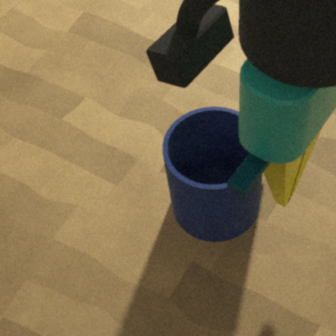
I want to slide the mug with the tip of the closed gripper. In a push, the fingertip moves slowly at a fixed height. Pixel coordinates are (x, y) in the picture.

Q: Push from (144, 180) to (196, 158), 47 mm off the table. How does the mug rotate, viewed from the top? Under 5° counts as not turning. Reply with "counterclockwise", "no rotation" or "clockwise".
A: clockwise
